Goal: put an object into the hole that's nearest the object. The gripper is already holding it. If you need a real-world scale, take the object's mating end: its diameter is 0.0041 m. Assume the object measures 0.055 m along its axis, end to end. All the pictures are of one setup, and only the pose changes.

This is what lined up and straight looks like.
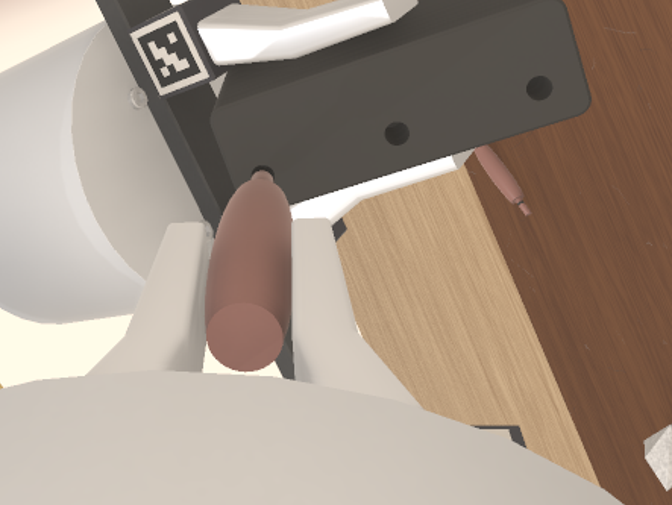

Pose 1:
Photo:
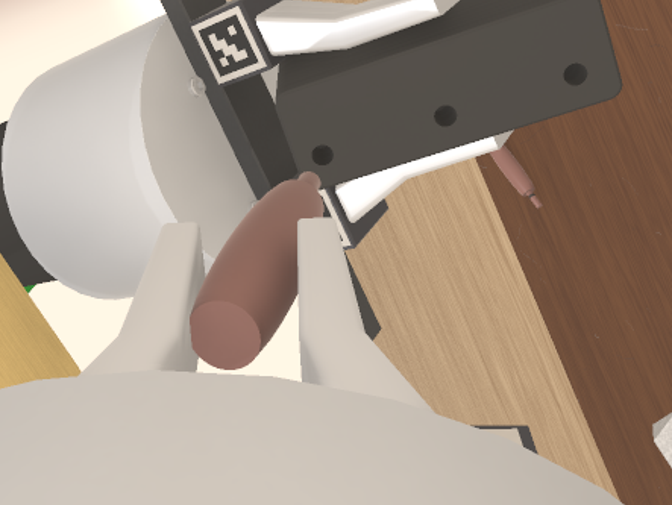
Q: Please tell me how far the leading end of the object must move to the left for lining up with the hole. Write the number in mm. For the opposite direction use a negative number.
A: -3

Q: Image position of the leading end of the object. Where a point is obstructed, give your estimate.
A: [309, 182]

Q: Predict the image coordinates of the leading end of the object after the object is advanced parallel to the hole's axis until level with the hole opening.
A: [307, 147]

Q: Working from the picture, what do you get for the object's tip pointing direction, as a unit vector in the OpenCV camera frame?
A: [0.29, -0.26, 0.92]
